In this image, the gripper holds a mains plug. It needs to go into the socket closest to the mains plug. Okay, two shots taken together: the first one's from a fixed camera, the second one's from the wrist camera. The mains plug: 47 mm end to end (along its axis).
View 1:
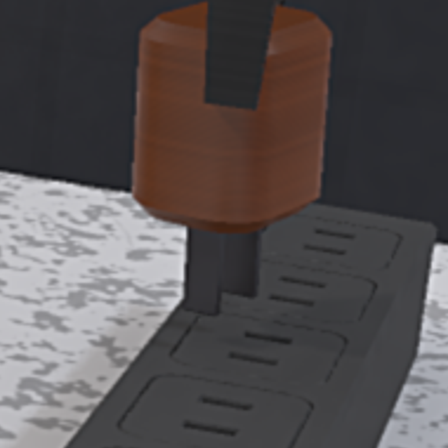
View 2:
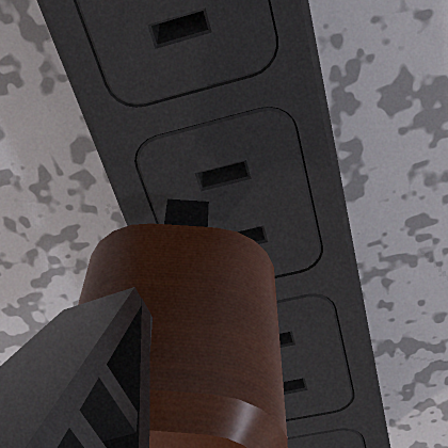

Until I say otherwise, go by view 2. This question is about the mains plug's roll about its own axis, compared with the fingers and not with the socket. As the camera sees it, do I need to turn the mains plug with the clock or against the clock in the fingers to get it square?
against
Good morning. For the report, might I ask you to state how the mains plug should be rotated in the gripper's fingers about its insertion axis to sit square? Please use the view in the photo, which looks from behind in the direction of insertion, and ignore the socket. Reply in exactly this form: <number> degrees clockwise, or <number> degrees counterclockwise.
24.7 degrees counterclockwise
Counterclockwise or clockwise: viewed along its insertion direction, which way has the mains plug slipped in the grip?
It has slipped clockwise in the grip.
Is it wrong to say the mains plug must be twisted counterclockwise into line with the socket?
No
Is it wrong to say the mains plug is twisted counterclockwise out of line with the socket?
Yes
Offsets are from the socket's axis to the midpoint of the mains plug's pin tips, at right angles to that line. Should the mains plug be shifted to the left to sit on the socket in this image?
No
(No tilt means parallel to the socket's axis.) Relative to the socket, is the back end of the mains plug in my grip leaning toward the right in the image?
No
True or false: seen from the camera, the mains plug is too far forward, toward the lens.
False
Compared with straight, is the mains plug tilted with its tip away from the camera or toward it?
It's tilted with its tip toward the camera.
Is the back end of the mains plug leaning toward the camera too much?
No
